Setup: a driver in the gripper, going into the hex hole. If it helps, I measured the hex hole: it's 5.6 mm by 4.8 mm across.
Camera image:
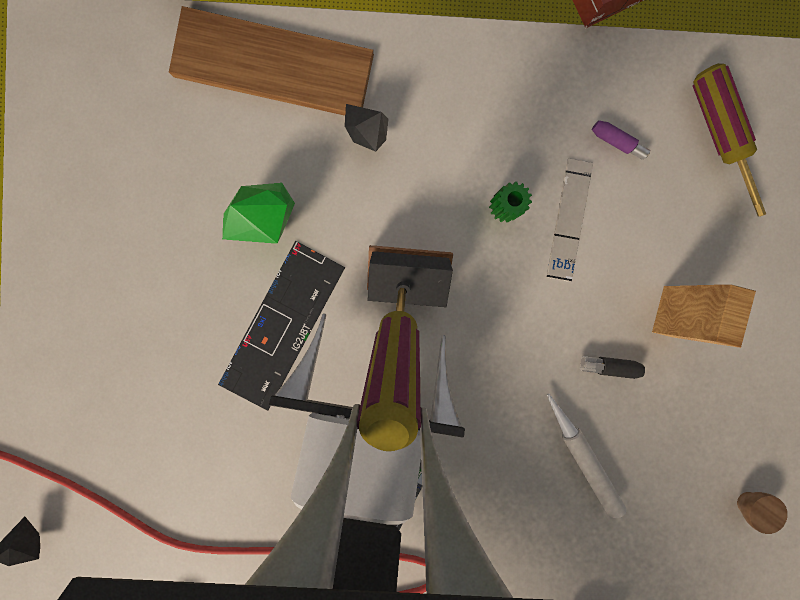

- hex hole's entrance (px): [403, 291]
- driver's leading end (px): [402, 290]
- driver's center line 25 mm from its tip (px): [400, 306]
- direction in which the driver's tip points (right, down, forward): [0.04, -0.41, 0.91]
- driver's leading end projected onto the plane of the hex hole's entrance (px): [402, 286]
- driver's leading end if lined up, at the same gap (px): [403, 296]
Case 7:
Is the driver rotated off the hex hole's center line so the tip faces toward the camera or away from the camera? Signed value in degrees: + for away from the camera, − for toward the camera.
+3
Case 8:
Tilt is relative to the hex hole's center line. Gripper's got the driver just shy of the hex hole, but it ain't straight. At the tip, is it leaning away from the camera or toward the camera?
Away
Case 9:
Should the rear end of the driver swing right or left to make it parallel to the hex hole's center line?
right
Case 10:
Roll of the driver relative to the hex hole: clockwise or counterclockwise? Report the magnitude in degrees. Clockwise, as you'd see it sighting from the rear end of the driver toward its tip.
Can't tell exactly from this view: probably between 6° clockwise and 30° counterclockwise. I'd look again from closer, or from another side.
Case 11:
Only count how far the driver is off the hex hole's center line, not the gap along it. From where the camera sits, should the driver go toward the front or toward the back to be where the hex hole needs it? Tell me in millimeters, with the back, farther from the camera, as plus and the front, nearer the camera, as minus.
+4.1 mm
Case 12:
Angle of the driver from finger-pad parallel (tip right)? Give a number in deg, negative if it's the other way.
+2
